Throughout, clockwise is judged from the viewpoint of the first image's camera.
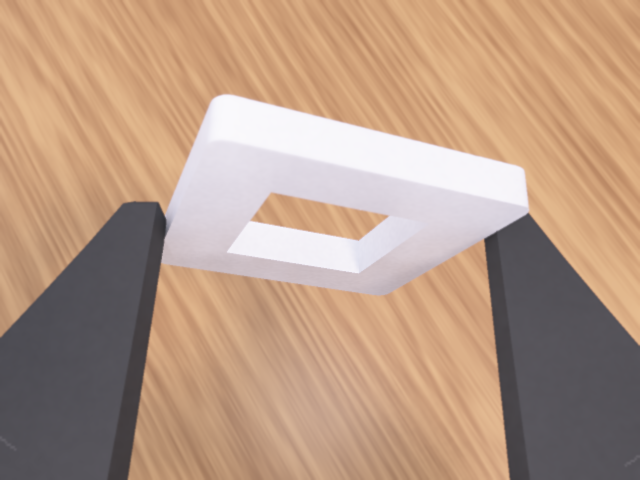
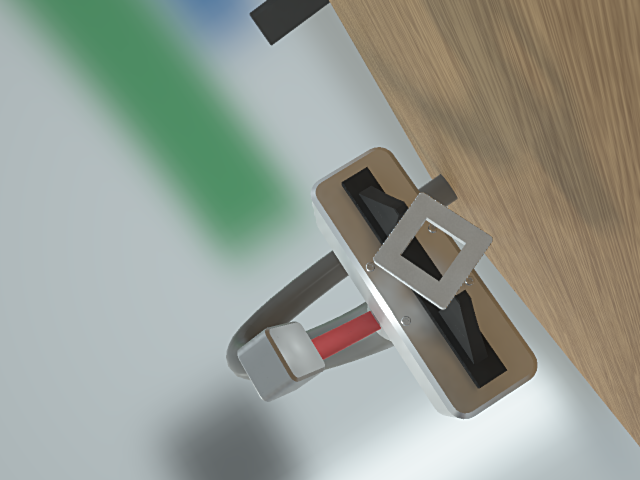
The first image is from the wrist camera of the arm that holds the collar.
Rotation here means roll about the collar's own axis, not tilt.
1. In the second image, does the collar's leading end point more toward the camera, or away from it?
toward

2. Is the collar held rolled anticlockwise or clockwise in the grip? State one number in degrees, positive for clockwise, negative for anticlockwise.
22

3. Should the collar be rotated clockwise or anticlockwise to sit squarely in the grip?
anticlockwise
